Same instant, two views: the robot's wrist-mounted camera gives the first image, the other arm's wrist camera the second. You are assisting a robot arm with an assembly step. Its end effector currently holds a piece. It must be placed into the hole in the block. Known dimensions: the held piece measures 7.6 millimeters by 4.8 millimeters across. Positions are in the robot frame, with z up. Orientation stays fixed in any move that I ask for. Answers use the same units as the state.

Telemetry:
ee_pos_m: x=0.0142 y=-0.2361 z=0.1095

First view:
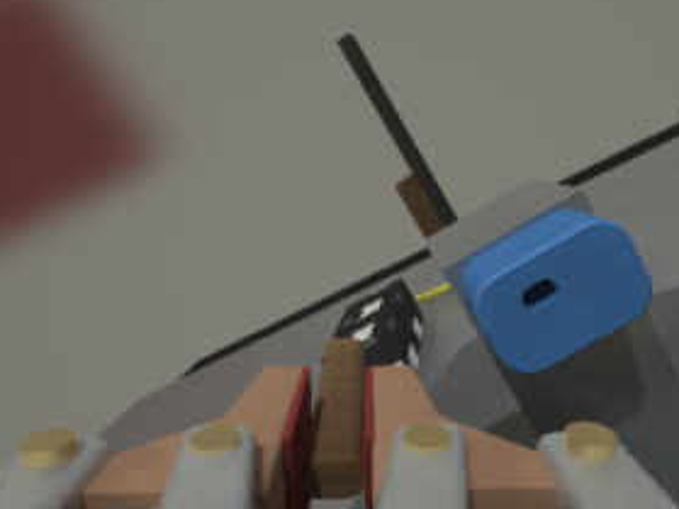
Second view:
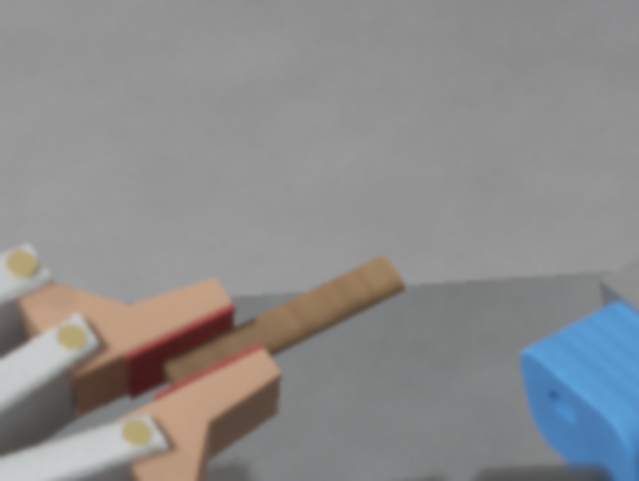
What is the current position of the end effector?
x=0.0142 y=-0.2361 z=0.1095

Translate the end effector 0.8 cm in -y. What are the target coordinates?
x=0.0142 y=-0.2441 z=0.1095
